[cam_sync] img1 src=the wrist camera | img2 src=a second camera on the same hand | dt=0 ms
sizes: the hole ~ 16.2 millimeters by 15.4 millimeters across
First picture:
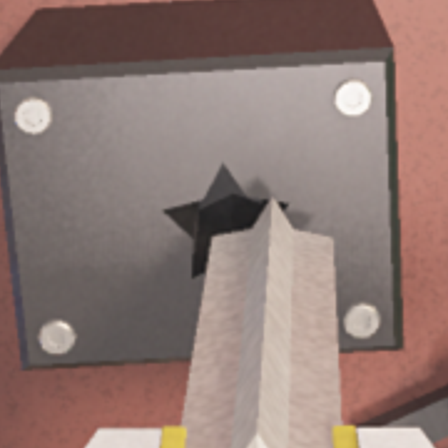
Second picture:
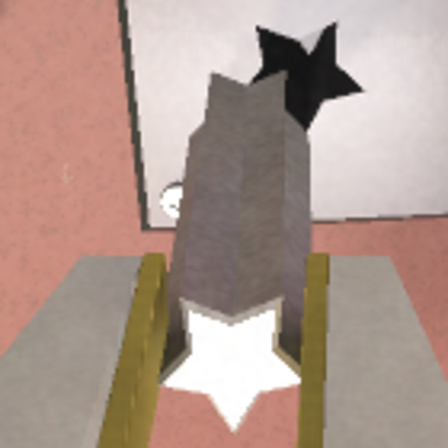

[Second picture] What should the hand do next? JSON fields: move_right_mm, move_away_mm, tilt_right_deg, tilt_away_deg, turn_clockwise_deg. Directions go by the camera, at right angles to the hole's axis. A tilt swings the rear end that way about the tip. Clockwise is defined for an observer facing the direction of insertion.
{"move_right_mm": 5.5, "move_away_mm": -1.2, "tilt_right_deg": -2, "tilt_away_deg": 2, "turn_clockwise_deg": -3}
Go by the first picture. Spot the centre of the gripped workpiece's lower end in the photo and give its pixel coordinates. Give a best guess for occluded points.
[272, 253]
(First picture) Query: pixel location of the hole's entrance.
[227, 226]
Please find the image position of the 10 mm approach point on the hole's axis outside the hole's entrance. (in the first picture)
[225, 255]
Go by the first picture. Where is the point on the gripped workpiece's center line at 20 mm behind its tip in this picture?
[268, 330]
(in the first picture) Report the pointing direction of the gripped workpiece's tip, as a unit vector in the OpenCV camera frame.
[0.03, -0.30, 0.95]
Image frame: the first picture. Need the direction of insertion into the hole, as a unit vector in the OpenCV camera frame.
[0.00, -0.27, 0.96]
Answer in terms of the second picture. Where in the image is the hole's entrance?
[299, 74]
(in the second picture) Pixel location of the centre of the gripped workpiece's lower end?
[249, 115]
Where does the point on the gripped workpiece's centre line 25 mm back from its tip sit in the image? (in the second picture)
[242, 212]
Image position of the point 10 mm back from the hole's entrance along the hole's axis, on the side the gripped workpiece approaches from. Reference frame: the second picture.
[297, 109]
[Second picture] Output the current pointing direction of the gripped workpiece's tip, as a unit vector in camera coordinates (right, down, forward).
[-0.04, -0.27, 0.96]
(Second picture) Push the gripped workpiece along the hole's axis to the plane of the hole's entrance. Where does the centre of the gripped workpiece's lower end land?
[254, 79]
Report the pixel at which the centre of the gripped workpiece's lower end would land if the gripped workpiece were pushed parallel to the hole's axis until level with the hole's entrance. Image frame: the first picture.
[271, 222]
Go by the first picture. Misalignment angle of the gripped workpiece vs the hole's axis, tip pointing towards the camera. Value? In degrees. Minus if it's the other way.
2
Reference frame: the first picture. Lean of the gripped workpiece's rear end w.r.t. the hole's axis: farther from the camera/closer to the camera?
Farther
